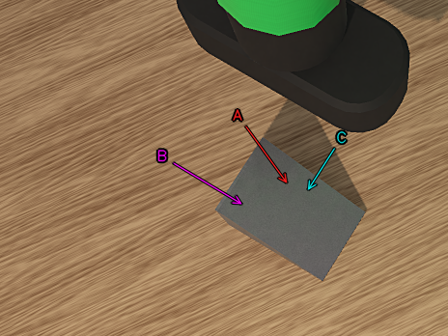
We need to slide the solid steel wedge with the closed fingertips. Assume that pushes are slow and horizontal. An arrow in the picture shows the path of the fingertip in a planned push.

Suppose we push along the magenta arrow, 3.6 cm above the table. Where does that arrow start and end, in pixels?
From (173, 163) to (240, 203)

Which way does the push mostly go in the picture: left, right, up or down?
right

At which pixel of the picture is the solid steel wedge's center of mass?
(280, 205)

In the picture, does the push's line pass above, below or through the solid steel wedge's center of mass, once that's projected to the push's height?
Below it

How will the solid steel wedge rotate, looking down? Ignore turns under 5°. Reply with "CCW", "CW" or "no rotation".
CCW
